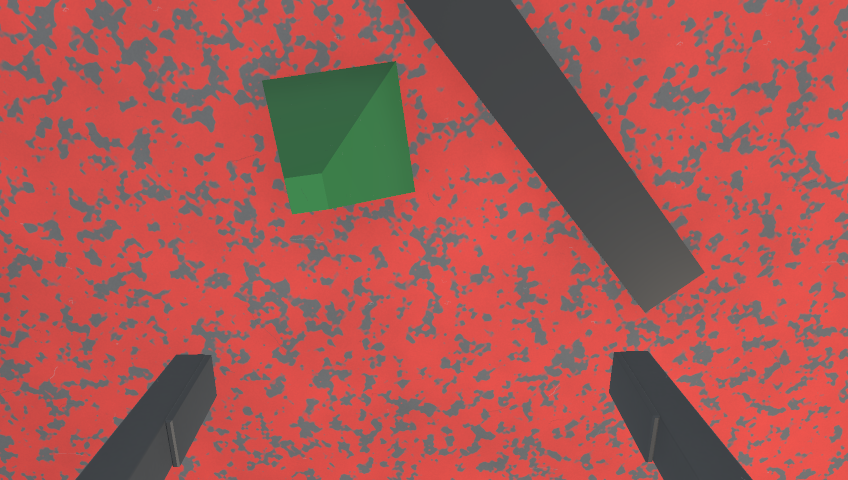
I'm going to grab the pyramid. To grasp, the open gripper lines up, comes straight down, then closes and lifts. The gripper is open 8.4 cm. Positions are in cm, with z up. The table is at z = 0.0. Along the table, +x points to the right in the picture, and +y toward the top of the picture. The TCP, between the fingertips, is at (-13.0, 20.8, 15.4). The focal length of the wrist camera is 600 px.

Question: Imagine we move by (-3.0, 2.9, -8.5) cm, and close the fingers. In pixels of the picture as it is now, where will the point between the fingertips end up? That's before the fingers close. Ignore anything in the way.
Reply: (322, 156)

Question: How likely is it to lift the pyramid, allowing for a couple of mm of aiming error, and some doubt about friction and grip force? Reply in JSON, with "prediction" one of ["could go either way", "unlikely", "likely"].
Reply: {"prediction": "likely"}
